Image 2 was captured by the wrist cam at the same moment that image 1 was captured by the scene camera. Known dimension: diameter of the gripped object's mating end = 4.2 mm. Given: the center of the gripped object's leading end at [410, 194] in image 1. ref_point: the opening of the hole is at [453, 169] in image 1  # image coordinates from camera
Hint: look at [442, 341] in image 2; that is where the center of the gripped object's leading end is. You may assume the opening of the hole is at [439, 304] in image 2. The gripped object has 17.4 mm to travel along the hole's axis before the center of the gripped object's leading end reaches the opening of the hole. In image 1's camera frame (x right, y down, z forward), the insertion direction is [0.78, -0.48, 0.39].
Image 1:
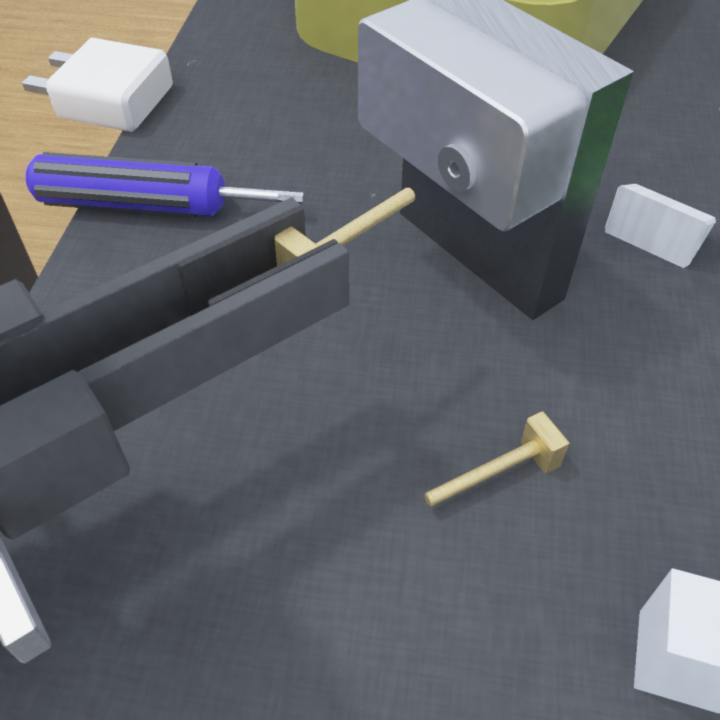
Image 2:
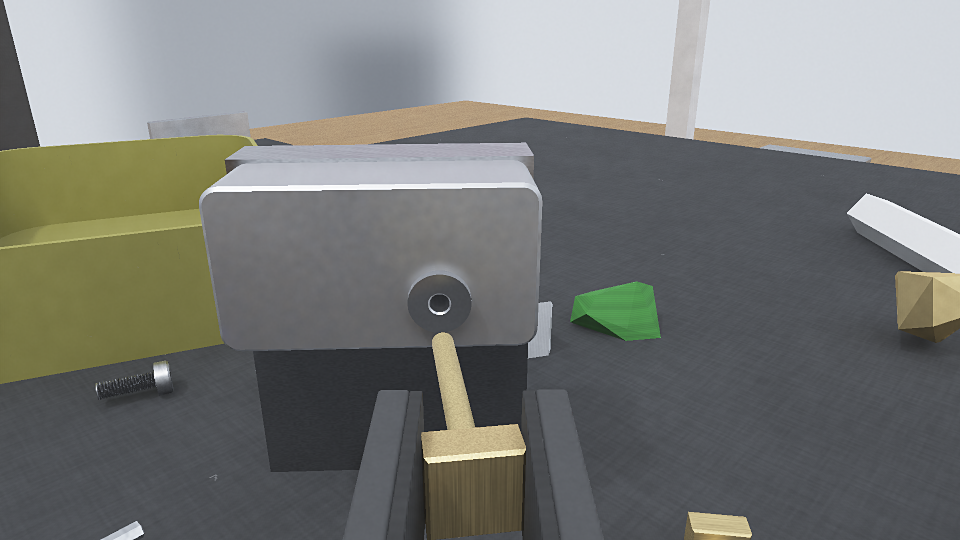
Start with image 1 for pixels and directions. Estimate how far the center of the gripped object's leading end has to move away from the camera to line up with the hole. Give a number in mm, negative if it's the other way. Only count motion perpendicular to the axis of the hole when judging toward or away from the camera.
0.5
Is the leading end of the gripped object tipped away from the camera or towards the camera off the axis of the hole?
away
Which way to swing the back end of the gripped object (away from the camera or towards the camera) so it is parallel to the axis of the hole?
away
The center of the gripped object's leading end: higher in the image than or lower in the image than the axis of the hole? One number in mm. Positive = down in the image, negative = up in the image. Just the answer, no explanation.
0.5
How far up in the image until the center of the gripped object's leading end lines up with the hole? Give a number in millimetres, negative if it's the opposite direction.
0.5
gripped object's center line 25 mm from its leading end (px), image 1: [347, 233]
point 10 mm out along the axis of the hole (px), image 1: [428, 182]
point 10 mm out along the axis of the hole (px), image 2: [439, 324]
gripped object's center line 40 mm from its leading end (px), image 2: [471, 473]
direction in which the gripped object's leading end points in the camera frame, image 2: [-0.14, -0.35, 0.93]
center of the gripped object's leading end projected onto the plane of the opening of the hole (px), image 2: [442, 304]
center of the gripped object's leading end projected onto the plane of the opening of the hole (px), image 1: [455, 170]
